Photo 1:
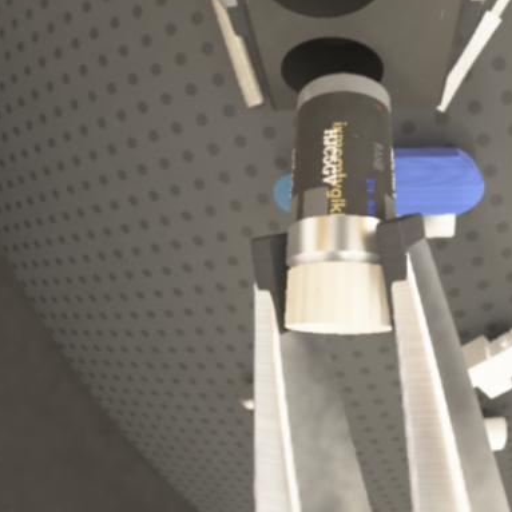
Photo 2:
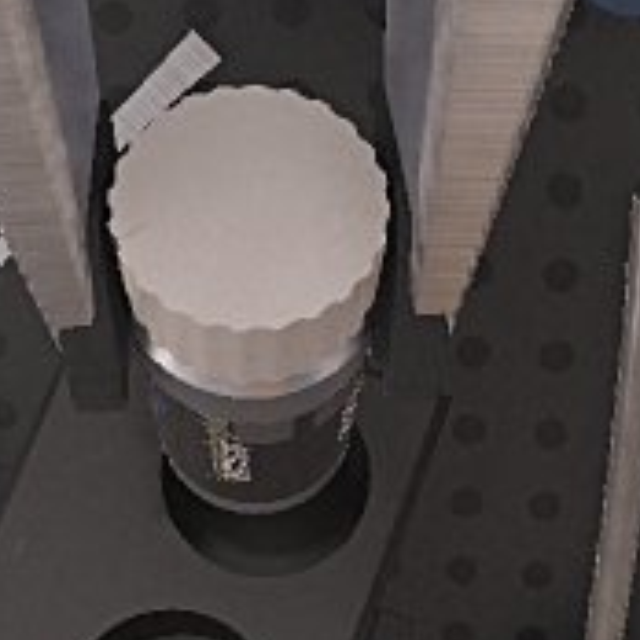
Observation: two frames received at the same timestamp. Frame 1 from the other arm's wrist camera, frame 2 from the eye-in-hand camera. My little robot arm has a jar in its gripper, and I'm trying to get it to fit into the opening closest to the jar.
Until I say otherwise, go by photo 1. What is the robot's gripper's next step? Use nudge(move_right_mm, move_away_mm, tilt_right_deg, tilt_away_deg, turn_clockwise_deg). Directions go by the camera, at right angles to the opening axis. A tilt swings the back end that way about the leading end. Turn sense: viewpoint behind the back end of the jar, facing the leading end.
nudge(-3.2, -4.0, 1, 0, 0)
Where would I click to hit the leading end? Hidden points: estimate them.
[344, 96]
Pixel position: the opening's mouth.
[332, 72]
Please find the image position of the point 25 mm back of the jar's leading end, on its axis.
[342, 183]
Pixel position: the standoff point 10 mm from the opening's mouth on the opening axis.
[331, 103]
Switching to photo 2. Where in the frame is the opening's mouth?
[265, 473]
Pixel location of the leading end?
[255, 424]
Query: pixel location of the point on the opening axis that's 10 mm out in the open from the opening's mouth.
[265, 450]
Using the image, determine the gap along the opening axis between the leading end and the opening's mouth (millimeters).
5.0
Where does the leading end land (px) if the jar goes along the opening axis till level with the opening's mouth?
[255, 436]
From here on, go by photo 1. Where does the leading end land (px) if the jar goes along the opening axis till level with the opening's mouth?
[343, 81]
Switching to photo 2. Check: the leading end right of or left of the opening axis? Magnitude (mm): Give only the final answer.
1.2 mm left
